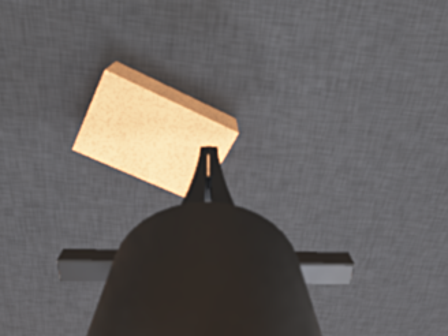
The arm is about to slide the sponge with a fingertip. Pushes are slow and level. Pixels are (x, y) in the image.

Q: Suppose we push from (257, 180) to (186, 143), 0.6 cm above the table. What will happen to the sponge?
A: It slides along with almost no turn.
